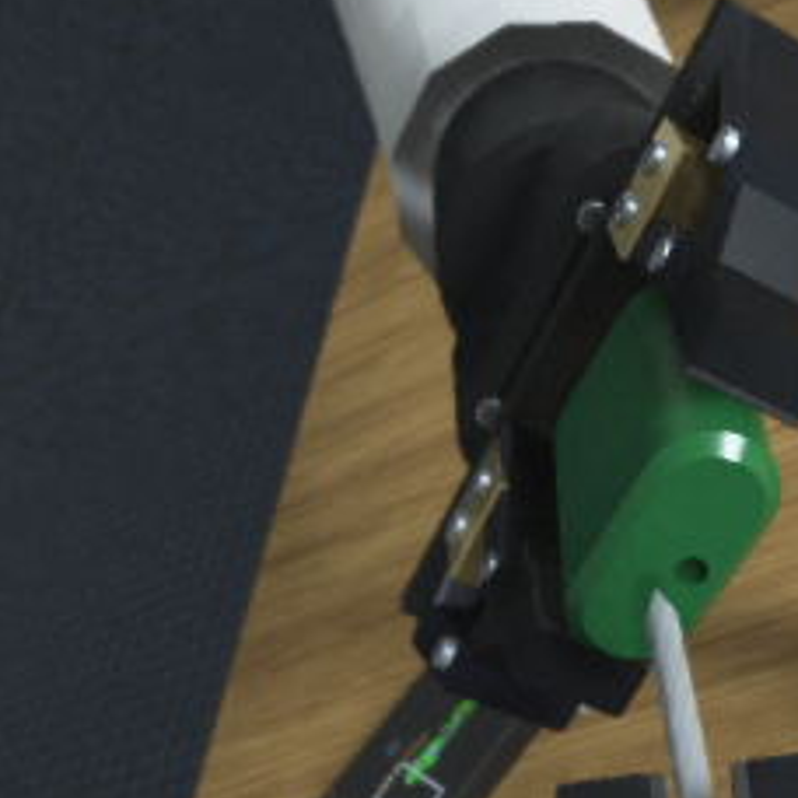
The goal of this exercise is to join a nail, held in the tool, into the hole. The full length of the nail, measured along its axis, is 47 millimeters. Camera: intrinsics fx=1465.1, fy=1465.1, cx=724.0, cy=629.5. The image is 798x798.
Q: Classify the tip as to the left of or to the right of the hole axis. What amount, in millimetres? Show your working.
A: Tip at (656, 591), hole at (691, 571)
Gap along the axis ≈ 11.1 mm
Pushed straight in, it lands at (648, 536)
Its miss has a component of 36.6 px left
Scale that way ≈ 8.6 px/mm
Offset = 36.6 / 8.6 = 4.3 mm
=> left, 4.3 mm
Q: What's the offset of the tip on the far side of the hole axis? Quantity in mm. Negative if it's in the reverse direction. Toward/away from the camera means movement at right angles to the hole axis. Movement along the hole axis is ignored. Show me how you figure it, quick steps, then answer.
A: Tip at (656, 591), hole at (691, 571)
Gap along the axis ≈ 11.1 mm
Pushed straight in, it lands at (648, 536)
Its miss has a component of 42.3 px to the near side
Scale that way ≈ 7.12 px/mm
Offset = 42.3 / 7.12 = 5.9 mm
=> -5.9
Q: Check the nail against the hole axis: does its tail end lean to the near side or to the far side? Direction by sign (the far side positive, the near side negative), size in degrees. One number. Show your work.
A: If it were straight, the nail would be seen about 36° from end-on
It's seen about 35° from end-on
Its tail end leans 36 - 35 = 1° to the near side, so its tip points to the far side
=> -1
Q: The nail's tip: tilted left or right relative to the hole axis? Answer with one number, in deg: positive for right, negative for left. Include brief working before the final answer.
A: Tip at (656, 591)
30 mm back along its center line: (690, 772)
If it were straight, that would be at (683, 777)
The difference has a component of 7.8 px right
At about 10.8 px/mm, that's 7.8 / 10.8 = 0.7 mm
Its tail end leans asin(0.7 / 30) = 1° that way, so its tip points left
=> -1
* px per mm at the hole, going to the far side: 7.0
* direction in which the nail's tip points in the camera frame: [-0.14, -0.58, 0.80]
